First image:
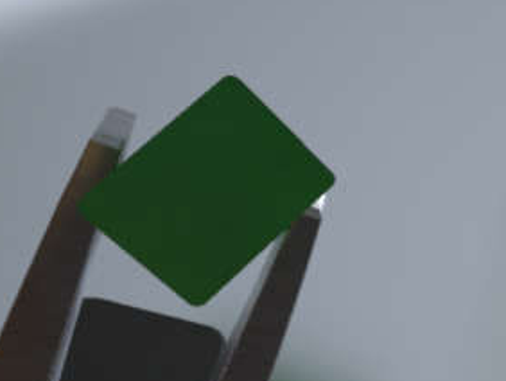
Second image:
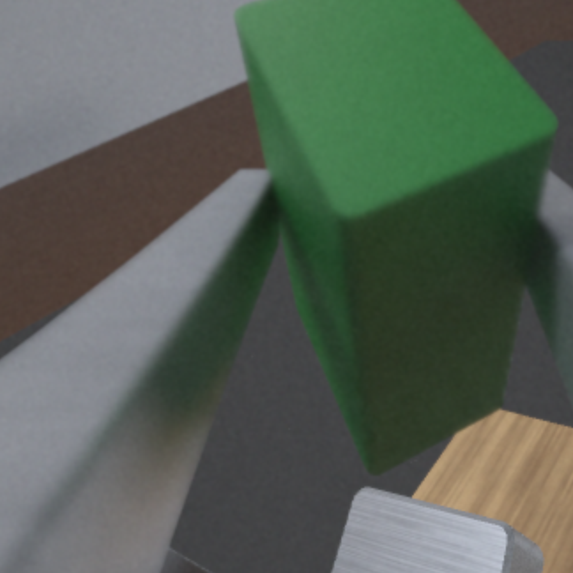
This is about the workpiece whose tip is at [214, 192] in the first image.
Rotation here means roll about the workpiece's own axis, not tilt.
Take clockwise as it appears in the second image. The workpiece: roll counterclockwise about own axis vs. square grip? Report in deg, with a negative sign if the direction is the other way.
26
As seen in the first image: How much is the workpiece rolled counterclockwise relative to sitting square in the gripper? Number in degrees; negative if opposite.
-26
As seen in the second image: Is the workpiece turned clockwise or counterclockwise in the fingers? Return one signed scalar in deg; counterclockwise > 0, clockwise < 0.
26
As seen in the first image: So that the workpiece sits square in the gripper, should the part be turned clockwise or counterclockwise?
counterclockwise
